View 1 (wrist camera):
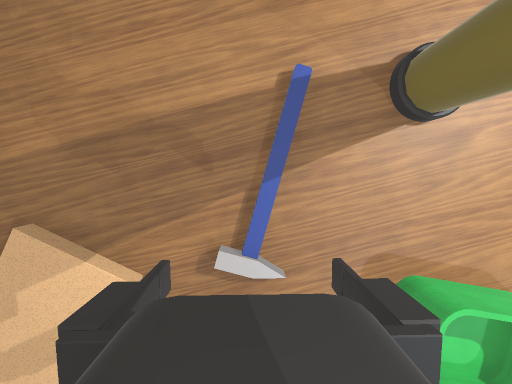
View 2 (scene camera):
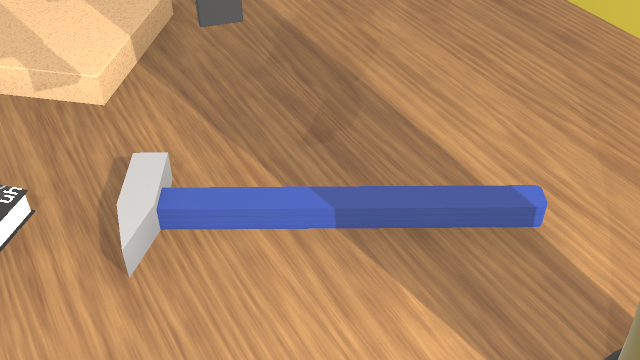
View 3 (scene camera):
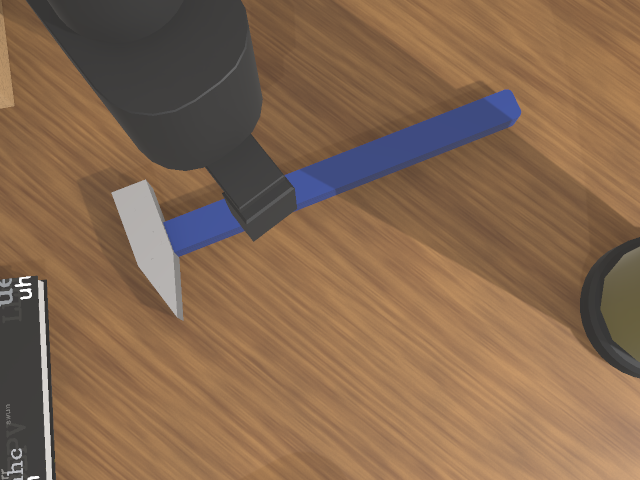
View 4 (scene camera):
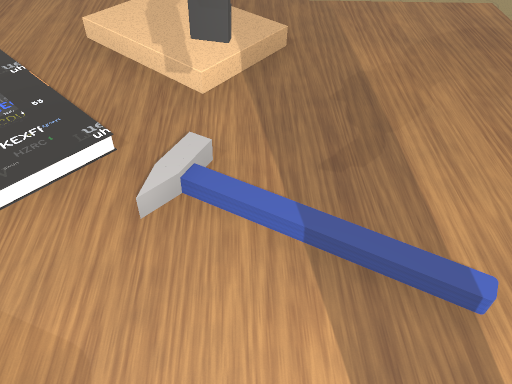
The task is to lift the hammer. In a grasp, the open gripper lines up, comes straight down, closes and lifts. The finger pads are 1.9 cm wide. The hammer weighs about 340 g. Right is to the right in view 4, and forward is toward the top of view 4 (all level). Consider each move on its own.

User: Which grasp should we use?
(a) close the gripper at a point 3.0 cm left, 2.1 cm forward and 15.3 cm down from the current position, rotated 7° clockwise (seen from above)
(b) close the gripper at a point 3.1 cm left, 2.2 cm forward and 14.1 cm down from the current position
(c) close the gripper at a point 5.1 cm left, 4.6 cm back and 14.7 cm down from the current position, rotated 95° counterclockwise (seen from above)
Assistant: (a)

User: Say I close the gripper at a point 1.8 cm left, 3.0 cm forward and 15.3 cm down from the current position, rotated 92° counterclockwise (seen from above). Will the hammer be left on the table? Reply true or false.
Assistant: false

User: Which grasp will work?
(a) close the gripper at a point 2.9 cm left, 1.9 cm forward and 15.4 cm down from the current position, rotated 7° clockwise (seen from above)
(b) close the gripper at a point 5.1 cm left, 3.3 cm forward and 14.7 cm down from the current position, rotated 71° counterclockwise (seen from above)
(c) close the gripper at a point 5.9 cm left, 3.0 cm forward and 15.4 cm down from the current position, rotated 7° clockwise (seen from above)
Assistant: (a)

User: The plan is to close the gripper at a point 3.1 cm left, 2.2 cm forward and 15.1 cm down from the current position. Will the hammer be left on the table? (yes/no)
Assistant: no

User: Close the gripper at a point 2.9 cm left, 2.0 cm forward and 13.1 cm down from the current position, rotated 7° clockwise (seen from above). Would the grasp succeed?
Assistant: No

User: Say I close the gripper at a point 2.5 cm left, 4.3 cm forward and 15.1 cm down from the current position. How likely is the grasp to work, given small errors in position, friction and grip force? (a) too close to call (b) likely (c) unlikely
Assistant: b

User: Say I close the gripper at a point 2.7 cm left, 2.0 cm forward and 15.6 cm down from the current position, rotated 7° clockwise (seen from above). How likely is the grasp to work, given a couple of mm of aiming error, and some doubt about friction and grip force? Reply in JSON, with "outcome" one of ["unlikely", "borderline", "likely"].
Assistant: {"outcome": "borderline"}
